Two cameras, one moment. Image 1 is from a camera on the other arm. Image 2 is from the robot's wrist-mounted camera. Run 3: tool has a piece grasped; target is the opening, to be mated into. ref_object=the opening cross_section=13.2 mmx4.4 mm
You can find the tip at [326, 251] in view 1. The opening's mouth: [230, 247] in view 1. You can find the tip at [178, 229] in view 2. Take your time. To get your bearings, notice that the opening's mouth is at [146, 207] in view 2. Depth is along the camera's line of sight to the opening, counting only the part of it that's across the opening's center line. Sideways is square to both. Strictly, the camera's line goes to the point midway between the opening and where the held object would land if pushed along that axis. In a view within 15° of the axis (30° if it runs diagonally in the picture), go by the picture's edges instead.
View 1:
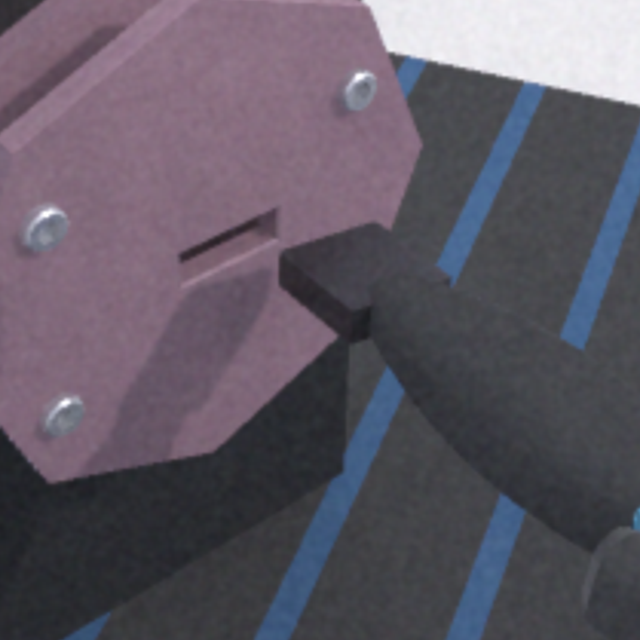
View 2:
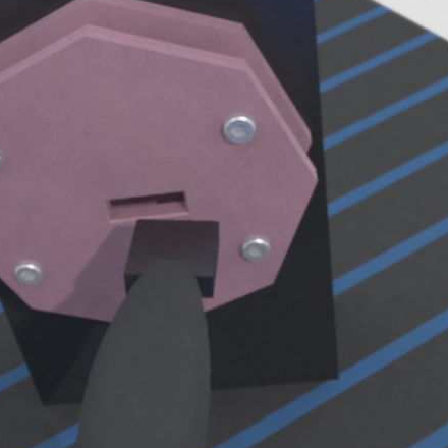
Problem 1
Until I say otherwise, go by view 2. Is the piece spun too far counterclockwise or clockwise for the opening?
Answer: Clockwise
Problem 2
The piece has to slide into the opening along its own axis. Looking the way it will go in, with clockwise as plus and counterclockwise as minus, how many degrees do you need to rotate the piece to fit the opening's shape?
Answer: -6.0°
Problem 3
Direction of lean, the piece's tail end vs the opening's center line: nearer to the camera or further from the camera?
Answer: Nearer
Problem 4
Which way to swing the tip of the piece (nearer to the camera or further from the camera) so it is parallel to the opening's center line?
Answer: Nearer
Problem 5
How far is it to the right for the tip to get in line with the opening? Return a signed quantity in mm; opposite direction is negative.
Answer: -5
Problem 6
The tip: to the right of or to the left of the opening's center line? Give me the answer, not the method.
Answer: Right
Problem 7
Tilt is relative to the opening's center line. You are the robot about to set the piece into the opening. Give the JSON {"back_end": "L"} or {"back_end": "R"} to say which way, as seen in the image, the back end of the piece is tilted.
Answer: {"back_end": "L"}
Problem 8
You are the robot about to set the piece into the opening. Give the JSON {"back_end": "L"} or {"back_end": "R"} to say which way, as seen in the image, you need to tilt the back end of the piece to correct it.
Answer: {"back_end": "R"}
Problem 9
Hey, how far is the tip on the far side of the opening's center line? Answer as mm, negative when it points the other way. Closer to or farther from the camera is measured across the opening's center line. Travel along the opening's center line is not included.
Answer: -3
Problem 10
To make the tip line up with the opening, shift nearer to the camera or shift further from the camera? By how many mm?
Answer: Further, 3 mm
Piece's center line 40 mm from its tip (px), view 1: [570, 442]
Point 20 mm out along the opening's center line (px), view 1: [347, 341]
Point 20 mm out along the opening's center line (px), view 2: [141, 292]
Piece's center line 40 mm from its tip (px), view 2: [143, 423]
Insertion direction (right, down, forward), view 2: [0.00, -0.67, 0.74]
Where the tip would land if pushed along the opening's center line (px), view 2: [179, 192]
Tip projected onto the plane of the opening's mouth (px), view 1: [272, 210]
